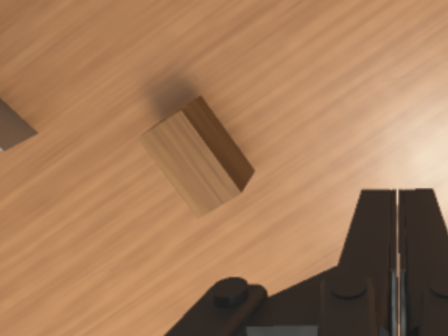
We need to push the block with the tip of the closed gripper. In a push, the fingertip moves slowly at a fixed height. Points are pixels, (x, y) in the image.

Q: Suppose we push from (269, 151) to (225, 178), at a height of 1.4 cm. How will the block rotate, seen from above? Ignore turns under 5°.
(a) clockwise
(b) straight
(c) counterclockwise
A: a
